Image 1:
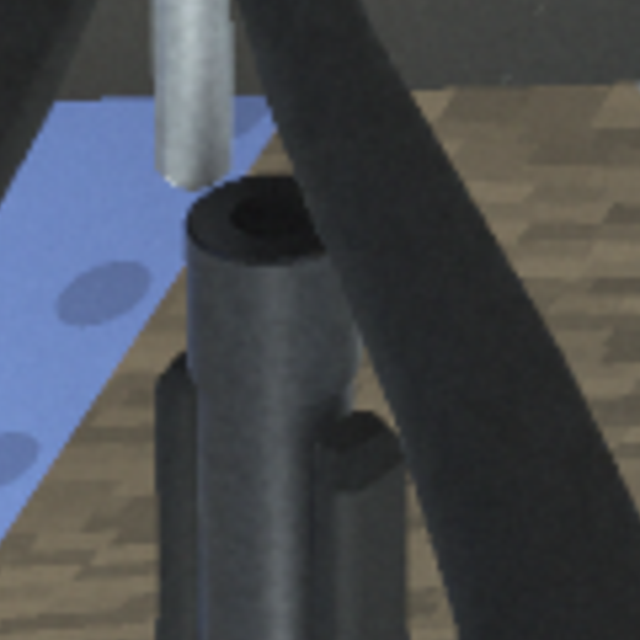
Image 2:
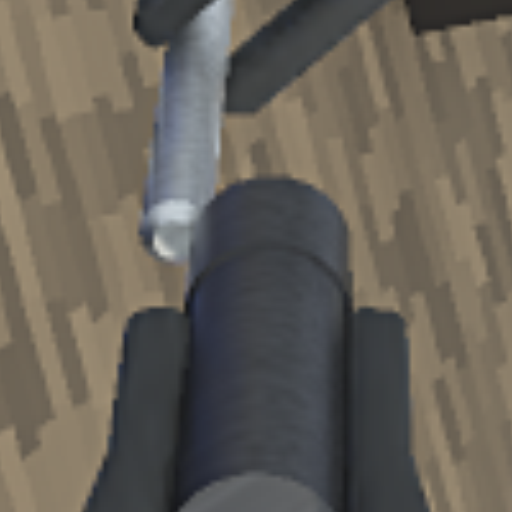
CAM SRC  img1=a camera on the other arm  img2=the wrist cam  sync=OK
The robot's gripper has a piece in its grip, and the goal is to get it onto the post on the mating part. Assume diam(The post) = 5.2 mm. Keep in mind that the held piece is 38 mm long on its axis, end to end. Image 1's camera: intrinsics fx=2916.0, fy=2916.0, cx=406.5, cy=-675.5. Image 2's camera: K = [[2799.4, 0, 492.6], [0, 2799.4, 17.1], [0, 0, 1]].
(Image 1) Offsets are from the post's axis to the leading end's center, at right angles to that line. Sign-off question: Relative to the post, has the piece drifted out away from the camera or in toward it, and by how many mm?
In toward the camera, 4.7 mm
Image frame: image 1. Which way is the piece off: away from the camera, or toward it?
toward
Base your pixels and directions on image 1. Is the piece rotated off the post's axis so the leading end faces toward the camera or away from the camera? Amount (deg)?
0.0°
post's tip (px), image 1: x=194, y=179
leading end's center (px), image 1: x=272, y=215
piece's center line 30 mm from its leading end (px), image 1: x=278, y=617
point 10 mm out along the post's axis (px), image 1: x=197, y=314
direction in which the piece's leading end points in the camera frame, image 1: [0.00, -0.97, -0.22]
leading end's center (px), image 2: x=271, y=245
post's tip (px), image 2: x=174, y=240
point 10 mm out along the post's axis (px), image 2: x=166, y=308
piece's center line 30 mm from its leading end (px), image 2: x=260, y=472
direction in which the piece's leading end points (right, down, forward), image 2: [-0.05, -0.39, 0.92]
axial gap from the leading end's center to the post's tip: 0.1 mm
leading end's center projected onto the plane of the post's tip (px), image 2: x=271, y=244
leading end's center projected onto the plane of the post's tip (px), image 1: x=272, y=213
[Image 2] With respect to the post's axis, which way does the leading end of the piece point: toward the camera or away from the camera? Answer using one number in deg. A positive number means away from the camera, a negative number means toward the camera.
0.0
